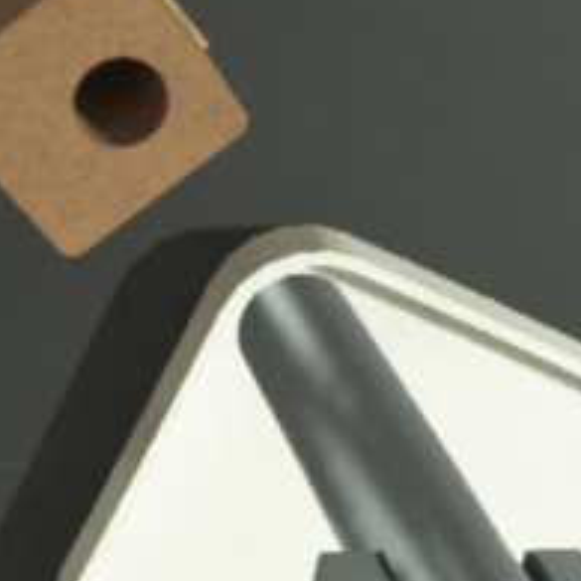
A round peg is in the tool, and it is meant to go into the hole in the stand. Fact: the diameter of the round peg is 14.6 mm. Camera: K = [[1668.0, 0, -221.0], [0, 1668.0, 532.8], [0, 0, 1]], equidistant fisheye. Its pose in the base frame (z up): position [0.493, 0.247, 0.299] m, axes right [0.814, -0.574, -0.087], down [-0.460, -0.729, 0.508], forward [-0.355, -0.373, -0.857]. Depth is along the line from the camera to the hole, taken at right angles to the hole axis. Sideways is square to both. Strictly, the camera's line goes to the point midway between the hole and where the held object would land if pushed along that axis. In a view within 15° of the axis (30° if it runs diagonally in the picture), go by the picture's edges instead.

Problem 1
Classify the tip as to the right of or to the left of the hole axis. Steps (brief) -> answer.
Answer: Tip at (294,328), hole at (120,102)
Gap along the axis ≈ 76.7 mm
Pushed straight in, it lands at (170,97)
Its miss has a component of 46.2 px to the right
Scale that way ≈ 6.21 px/mm
Offset = 46.2 / 6.21 = 7.4 mm
So: Right
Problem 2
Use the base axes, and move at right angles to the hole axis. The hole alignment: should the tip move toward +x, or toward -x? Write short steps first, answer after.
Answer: Move to the right ≈ -7.4 mm, along [1.00, -0.07, -0.02]
Move away from the viewer ≈ -3.1 mm, along [-0.07, -0.99, -0.11]
x: -7.4 × 1.0 + -3.1 × -0.07 = -7.2 mm
So: -x
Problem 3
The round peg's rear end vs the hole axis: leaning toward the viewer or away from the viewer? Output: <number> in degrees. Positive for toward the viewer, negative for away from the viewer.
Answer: 1
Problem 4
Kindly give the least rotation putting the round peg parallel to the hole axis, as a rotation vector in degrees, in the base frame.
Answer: [1, -2, 0]
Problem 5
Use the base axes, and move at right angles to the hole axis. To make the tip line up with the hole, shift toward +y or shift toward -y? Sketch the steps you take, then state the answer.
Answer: Move to the right ≈ -7.4 mm, along [1.00, -0.07, -0.02]
Move away from the viewer ≈ -3.1 mm, along [-0.07, -0.99, -0.11]
y: -7.4 × -0.07 + -3.1 × -0.99 = 3.6 mm
So: +y
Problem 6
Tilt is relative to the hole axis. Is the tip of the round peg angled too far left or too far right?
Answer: Too far left
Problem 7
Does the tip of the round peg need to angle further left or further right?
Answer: Further right
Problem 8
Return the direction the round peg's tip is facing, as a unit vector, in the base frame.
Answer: [-0.05, 0.10, -0.99]
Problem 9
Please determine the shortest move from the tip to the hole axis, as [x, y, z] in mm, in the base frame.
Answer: [-7.2, 3.6, 0.5]
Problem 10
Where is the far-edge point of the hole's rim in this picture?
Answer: (141,142)
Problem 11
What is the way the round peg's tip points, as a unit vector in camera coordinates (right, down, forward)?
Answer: [-0.01, -0.56, 0.83]
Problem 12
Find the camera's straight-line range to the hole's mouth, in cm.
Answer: 26.9 cm
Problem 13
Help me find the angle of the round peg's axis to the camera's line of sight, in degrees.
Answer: 32°
